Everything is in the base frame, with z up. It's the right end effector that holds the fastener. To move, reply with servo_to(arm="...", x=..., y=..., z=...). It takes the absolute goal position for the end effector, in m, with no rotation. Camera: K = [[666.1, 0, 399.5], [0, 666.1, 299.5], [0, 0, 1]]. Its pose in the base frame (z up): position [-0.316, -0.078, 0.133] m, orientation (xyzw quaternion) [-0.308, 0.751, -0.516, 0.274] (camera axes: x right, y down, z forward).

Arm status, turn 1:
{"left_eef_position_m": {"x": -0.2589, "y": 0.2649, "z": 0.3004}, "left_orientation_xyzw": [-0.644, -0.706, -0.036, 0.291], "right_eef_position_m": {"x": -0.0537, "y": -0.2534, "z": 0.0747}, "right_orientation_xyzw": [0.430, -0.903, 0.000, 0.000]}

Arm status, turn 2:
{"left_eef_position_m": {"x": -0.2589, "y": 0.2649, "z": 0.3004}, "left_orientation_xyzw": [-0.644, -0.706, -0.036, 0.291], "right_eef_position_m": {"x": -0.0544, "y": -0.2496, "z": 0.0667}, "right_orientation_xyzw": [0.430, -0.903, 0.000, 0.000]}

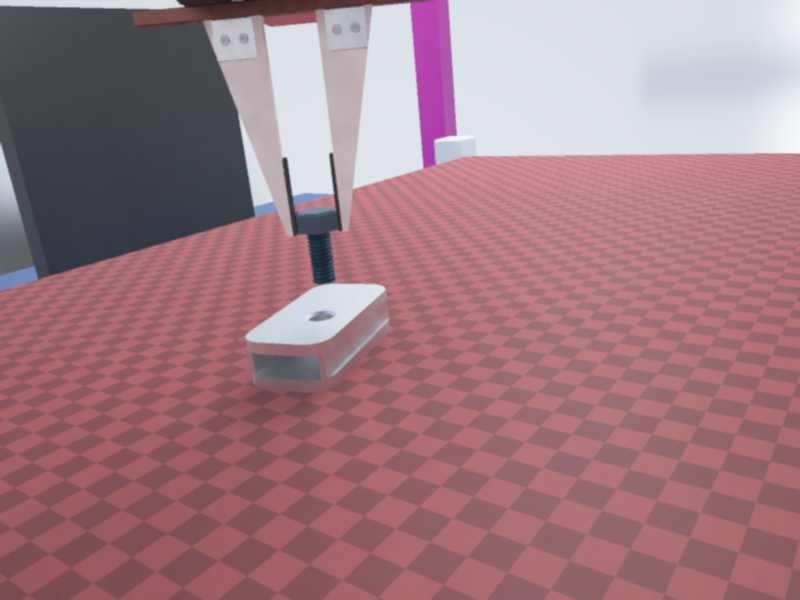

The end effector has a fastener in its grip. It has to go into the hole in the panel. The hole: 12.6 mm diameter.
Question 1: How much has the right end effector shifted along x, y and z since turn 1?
{"x": -0.0007, "y": 0.0038, "z": -0.0080}
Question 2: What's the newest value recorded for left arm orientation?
[-0.644, -0.706, -0.036, 0.291]
